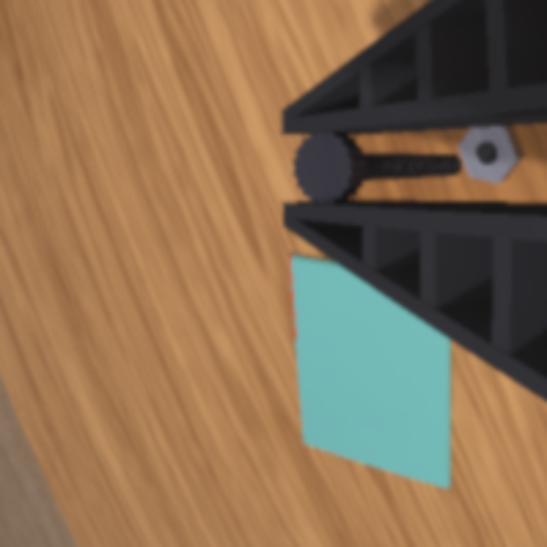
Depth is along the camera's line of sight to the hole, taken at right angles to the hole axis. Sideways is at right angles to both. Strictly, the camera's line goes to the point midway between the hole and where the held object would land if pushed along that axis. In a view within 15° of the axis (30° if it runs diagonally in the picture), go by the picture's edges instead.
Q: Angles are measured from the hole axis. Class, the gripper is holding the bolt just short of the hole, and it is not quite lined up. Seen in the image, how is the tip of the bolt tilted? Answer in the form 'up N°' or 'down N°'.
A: down 9°
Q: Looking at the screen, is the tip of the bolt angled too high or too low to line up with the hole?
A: Too low
